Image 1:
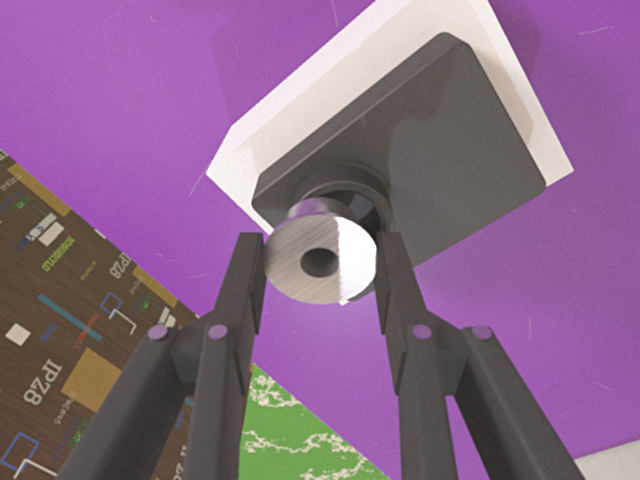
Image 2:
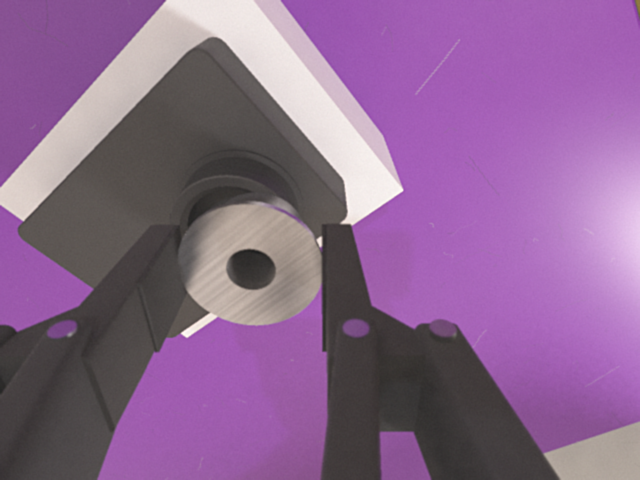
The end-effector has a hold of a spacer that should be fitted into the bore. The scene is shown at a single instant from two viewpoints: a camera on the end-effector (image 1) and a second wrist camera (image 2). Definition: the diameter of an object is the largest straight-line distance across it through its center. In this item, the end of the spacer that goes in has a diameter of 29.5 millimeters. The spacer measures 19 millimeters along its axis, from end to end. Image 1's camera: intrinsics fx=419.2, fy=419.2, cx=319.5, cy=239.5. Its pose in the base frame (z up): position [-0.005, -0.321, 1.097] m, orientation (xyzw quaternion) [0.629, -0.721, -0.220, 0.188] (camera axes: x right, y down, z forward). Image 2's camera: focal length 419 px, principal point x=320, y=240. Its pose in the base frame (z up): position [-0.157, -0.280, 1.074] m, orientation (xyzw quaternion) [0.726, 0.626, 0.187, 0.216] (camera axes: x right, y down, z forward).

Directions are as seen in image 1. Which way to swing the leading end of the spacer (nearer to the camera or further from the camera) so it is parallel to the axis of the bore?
Further
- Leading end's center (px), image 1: x=320, y=230
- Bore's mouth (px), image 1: x=342, y=229
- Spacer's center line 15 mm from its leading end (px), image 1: x=320, y=255
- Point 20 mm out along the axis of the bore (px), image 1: x=344, y=260
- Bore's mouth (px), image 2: x=233, y=234
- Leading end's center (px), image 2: x=259, y=235
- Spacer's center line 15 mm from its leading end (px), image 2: x=253, y=261
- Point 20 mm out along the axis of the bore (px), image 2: x=221, y=272
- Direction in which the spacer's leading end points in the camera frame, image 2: [-0.01, -0.50, 0.87]
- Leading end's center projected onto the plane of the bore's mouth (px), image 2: x=259, y=233
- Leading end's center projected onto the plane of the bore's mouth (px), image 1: x=320, y=229
